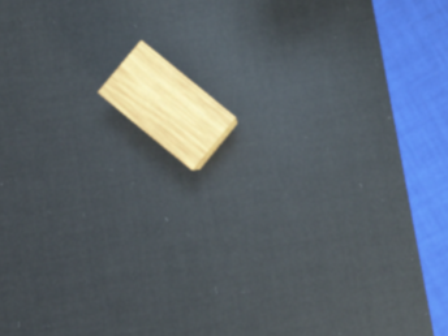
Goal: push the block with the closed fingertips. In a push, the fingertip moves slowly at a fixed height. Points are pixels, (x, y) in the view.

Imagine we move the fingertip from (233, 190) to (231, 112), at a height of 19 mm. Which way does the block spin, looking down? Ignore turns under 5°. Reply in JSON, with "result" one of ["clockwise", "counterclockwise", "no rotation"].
{"result": "counterclockwise"}
